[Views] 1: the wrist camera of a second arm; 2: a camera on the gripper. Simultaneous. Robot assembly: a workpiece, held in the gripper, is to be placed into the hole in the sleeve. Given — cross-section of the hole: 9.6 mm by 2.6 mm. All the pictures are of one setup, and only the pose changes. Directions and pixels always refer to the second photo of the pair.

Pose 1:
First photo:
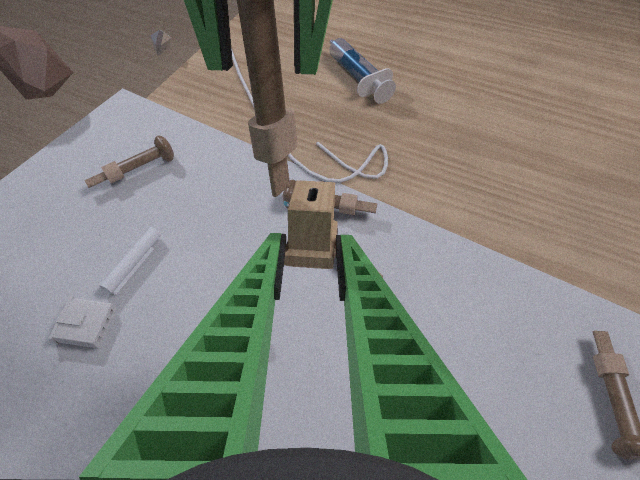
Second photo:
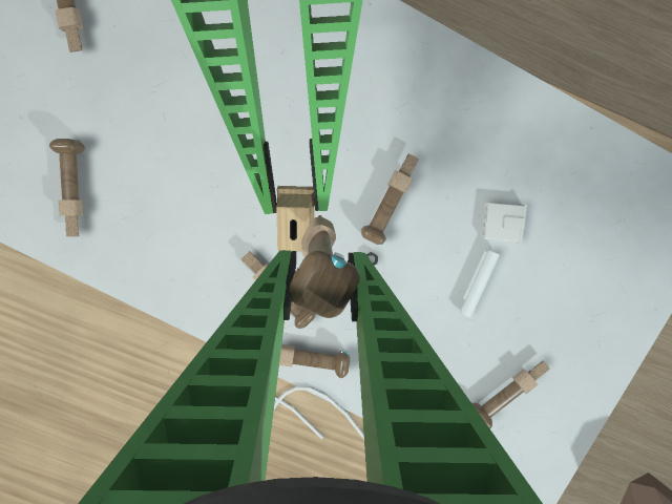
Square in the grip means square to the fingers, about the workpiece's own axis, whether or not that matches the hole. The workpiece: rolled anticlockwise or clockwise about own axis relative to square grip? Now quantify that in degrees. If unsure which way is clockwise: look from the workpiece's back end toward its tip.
clockwise, 26.1°

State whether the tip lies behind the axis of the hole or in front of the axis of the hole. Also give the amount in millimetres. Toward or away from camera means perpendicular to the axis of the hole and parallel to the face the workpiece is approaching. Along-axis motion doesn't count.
in front, 6 mm

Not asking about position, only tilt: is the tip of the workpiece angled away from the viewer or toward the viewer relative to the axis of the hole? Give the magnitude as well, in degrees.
away, 8.7°

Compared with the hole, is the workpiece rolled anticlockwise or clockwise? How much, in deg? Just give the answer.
clockwise, 26.4°

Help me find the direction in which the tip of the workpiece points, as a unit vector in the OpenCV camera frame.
[-0.08, -0.34, 0.94]

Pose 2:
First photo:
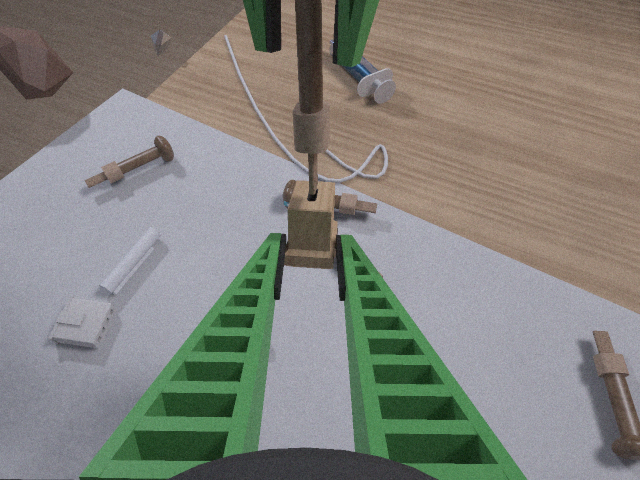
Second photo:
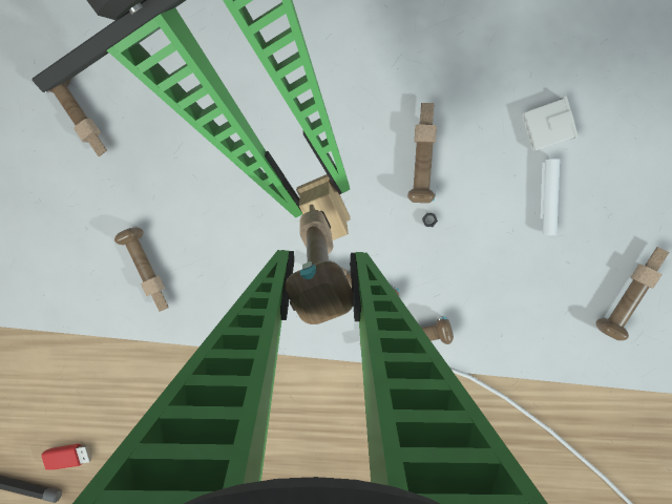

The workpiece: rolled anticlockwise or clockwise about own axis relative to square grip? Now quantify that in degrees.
anticlockwise, 24.2°

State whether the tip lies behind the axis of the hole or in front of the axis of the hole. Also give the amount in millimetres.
in front, 6 mm

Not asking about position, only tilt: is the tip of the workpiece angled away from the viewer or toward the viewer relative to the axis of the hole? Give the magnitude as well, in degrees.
away, 0.8°

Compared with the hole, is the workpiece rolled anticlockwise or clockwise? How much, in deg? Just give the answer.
clockwise, 1.4°

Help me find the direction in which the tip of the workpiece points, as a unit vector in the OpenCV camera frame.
[-0.07, -0.46, 0.89]

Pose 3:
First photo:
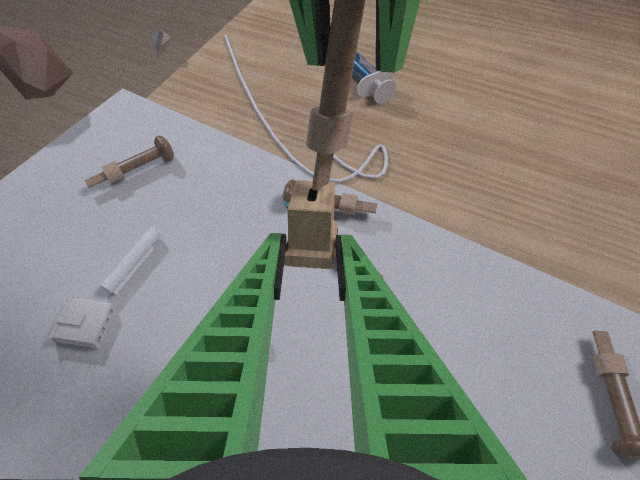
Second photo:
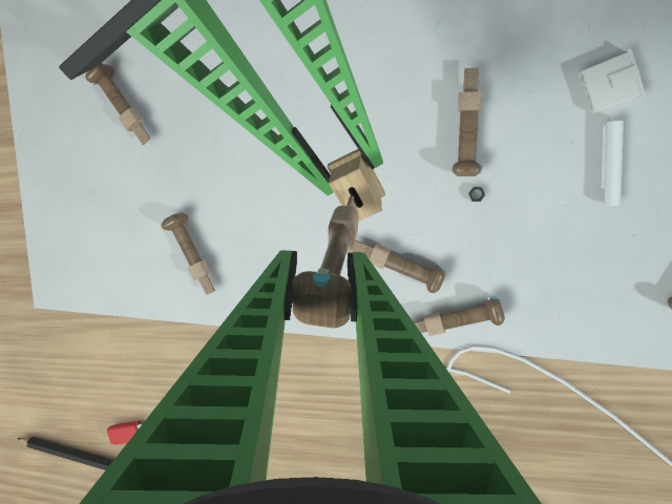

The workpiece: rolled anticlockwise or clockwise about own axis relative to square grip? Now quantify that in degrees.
anticlockwise, 0.5°

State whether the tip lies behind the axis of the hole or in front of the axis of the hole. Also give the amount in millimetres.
behind, 2 mm

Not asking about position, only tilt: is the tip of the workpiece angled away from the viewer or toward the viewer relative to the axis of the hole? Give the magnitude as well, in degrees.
toward, 3.2°

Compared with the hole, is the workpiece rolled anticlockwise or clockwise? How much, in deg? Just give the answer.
clockwise, 30.2°

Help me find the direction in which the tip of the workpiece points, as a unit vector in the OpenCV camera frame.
[0.17, -0.54, 0.82]

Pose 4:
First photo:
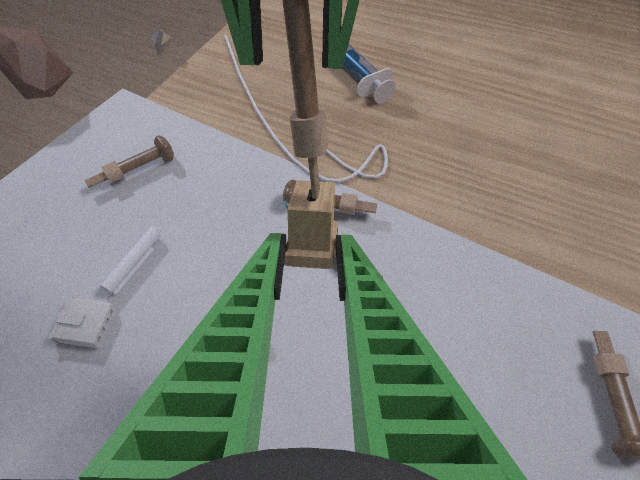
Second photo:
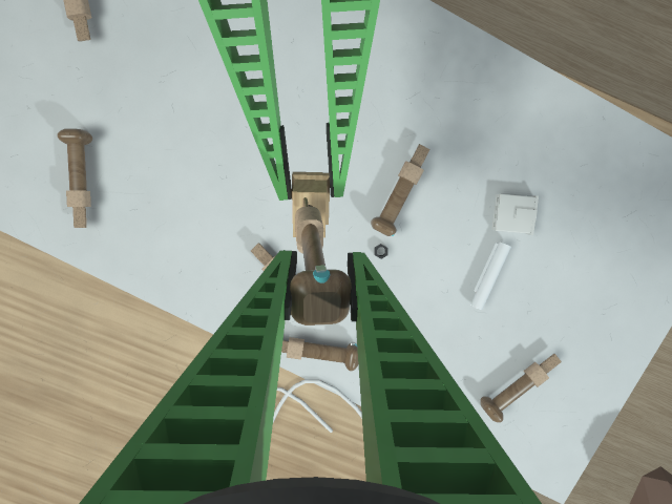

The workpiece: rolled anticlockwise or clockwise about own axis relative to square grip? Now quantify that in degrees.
clockwise, 0.2°

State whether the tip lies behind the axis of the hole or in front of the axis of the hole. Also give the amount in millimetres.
in front, 6 mm

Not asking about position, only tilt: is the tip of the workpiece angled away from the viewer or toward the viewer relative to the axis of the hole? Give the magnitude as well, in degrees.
toward, 2.2°

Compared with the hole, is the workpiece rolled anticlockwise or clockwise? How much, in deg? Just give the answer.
0.0°

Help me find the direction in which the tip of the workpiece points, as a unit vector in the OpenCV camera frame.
[-0.13, -0.52, 0.84]

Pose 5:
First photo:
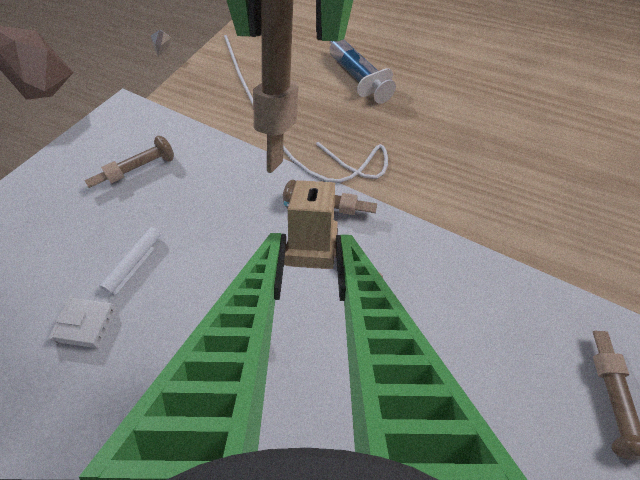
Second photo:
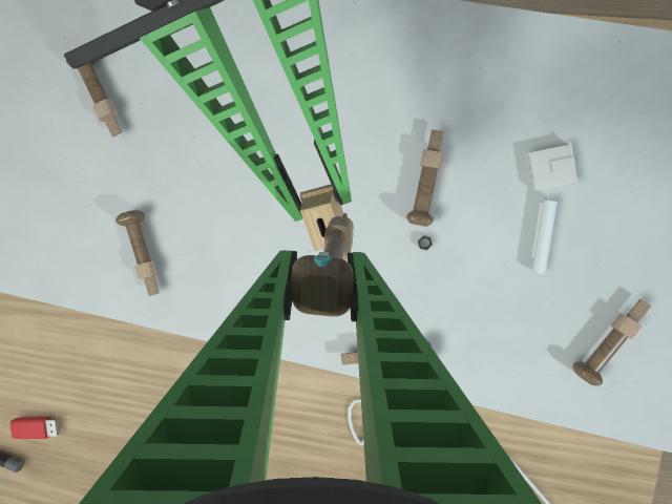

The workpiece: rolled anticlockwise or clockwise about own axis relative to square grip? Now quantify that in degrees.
clockwise, 0.5°

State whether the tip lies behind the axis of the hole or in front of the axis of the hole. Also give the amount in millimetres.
in front, 8 mm

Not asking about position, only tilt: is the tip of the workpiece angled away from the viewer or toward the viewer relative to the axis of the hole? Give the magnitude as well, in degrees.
away, 4.9°

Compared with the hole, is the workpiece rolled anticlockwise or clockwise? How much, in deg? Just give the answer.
clockwise, 18.3°

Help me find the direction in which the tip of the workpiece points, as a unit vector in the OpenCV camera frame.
[0.13, -0.36, 0.93]
